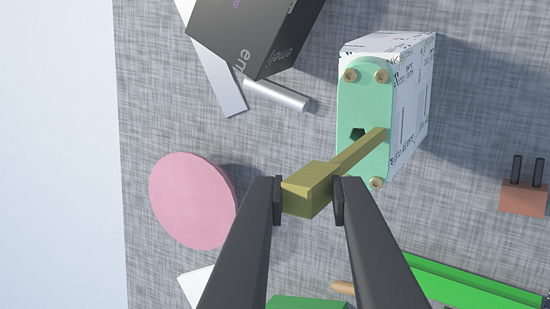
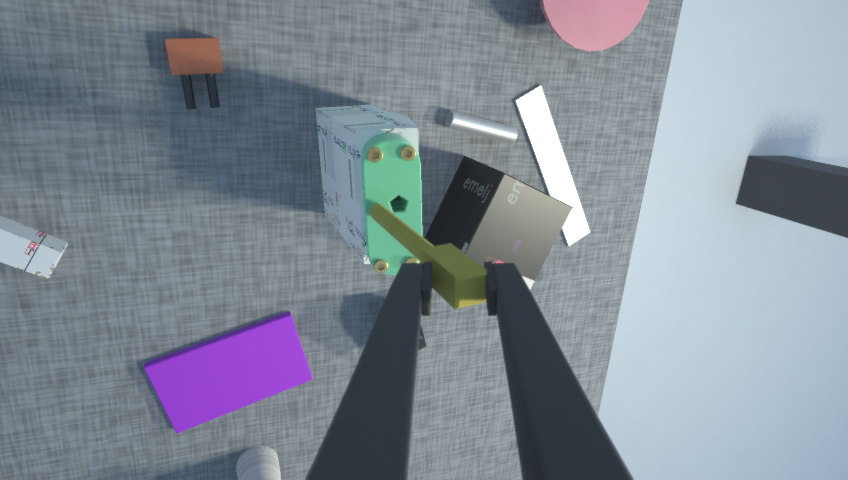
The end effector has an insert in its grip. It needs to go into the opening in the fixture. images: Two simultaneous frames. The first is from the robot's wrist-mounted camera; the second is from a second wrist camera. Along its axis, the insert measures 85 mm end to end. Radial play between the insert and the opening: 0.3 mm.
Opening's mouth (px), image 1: (358, 135)
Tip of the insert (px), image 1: (379, 133)
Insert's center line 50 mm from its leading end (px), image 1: (337, 167)
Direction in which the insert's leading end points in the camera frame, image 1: [0.49, -0.29, 0.82]
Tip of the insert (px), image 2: (376, 210)
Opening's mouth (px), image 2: (398, 204)
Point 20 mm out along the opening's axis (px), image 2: (403, 219)
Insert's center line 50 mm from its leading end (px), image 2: (424, 250)
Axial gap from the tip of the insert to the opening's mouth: 1.1 mm
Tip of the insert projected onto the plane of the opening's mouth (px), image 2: (376, 209)
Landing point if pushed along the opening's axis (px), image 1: (379, 133)
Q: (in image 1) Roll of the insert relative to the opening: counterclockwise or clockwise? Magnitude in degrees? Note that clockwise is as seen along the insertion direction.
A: 0 deg
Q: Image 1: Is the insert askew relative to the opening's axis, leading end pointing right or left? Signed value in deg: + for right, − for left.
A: 16
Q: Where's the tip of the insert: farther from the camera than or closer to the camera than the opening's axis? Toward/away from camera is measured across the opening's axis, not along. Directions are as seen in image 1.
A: Closer
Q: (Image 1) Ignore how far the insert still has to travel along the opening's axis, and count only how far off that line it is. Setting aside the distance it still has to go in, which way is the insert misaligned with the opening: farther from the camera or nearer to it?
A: Nearer
